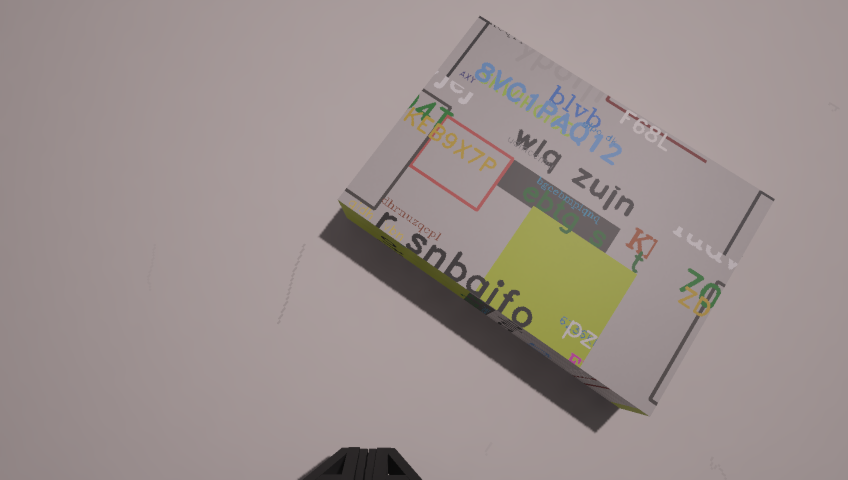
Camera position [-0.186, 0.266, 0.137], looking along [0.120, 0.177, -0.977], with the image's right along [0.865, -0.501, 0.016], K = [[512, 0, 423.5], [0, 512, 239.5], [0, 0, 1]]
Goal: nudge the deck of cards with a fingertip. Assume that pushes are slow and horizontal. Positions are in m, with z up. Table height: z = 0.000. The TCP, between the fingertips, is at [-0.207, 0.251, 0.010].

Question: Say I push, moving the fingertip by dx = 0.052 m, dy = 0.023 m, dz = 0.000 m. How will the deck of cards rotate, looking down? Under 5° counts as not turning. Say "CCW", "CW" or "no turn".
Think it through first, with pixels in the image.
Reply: The push goes from [368, 457] to [505, 262].
In the image, it goes mostly up.
The center of mass is at [548, 209].
The push's line passes through the center of mass.
Pushing up, through the center of mass, slides it with almost no turn.
Answer: no turn
